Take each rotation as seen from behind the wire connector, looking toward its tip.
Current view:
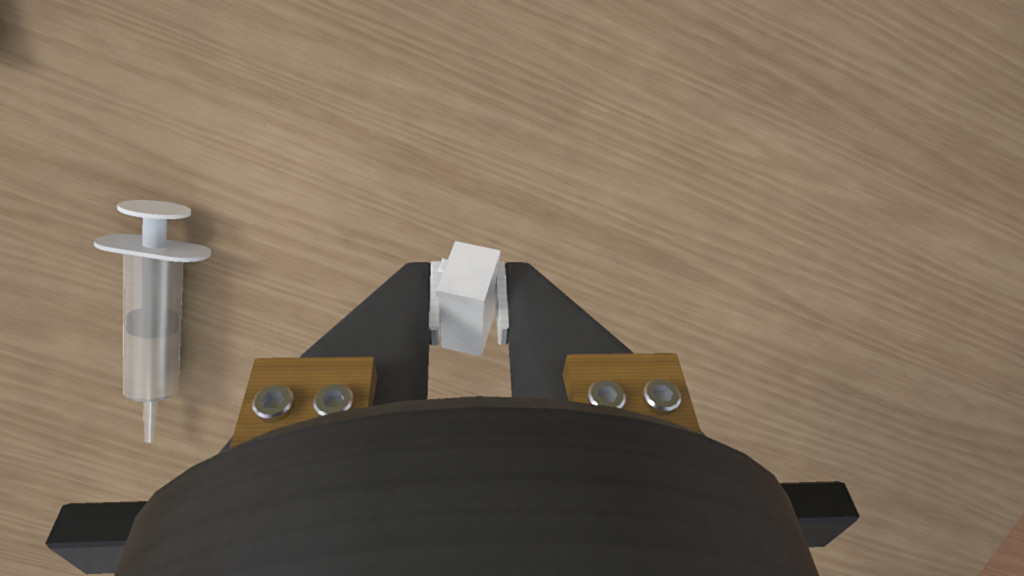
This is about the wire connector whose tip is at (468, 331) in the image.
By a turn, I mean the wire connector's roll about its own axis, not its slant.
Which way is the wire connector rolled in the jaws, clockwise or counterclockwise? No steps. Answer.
clockwise
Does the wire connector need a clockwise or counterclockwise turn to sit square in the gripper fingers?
counterclockwise
